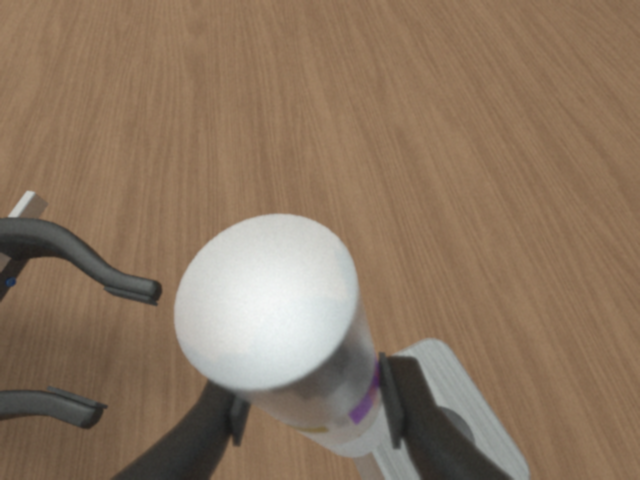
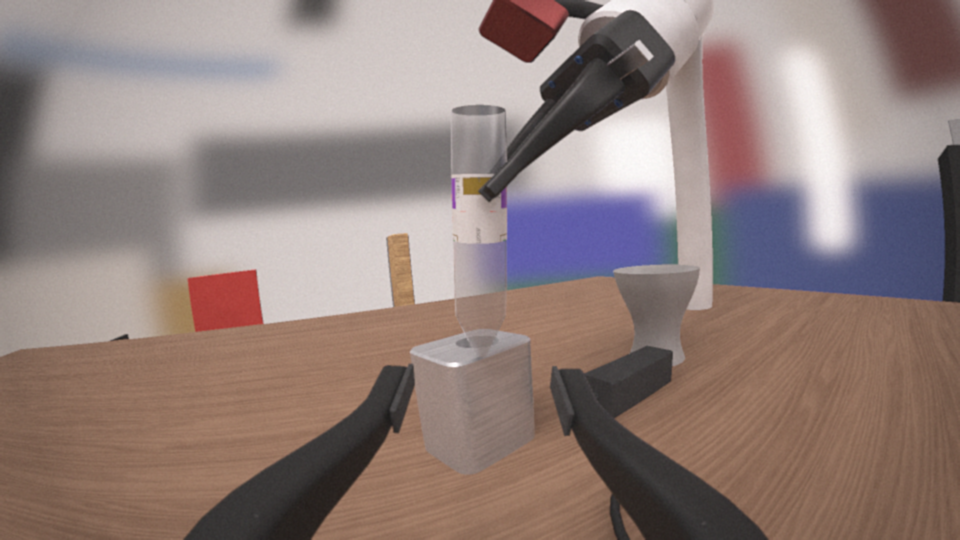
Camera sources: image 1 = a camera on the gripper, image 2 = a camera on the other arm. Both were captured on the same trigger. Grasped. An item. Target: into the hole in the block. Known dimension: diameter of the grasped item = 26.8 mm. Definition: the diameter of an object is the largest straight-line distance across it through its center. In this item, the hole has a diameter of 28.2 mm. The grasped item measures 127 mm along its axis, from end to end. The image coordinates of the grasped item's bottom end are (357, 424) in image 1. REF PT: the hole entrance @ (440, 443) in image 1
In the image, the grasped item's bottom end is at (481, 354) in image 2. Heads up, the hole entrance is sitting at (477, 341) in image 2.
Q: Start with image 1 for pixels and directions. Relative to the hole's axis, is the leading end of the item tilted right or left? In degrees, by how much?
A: right, 11.0°

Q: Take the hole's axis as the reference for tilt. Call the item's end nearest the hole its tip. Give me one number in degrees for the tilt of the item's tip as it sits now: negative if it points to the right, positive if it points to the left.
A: -11.0°

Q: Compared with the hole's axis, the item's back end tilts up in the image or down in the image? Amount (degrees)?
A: down, 1.1°

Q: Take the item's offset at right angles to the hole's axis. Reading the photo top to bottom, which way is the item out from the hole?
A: Toward the top

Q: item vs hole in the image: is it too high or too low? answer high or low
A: high

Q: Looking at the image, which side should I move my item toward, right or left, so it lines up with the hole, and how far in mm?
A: Right, 32.6 mm

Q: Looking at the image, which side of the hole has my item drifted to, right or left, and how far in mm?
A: Left, 32.6 mm

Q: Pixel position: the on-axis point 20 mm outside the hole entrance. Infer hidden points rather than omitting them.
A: (454, 435)

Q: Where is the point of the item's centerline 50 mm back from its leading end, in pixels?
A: (340, 399)

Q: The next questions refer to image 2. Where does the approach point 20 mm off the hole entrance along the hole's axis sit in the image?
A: (474, 311)

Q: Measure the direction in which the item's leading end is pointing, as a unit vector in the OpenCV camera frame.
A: [0.01, 0.97, 0.26]

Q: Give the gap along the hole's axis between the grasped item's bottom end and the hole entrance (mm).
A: 1.9 mm

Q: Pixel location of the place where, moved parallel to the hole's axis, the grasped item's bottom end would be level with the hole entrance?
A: (481, 357)

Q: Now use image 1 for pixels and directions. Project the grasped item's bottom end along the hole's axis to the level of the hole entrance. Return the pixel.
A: (357, 425)

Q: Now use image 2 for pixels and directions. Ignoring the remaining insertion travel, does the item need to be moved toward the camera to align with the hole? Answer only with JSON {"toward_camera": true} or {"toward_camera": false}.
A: {"toward_camera": false}

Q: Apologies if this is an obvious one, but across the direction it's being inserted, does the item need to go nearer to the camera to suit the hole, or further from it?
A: further

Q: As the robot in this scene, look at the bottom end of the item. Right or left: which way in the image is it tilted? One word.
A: left
